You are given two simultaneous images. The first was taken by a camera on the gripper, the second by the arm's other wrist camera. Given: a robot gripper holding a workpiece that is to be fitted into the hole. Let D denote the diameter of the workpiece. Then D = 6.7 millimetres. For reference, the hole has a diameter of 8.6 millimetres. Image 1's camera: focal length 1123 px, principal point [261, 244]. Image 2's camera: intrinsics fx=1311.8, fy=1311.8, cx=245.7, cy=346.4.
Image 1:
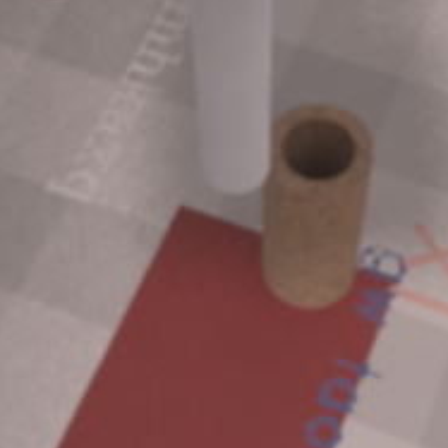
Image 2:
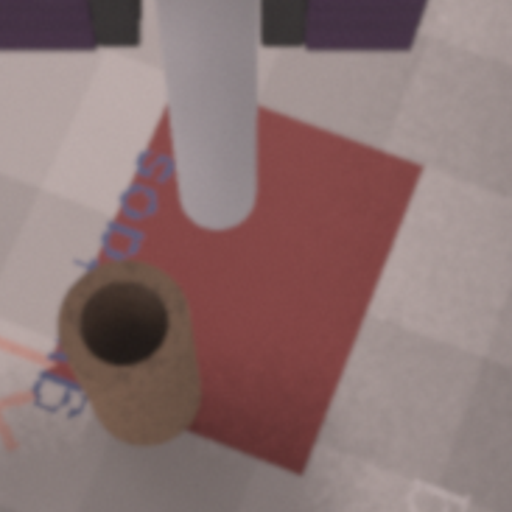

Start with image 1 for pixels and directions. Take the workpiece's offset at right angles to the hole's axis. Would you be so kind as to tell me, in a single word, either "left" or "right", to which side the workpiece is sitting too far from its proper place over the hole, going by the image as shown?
left

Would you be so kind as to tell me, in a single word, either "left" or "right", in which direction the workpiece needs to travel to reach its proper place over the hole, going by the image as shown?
right

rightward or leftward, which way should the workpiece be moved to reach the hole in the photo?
rightward

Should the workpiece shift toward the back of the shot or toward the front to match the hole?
Toward the back

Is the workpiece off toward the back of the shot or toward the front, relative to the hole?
Toward the front

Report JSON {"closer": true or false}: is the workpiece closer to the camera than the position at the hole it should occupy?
{"closer": true}
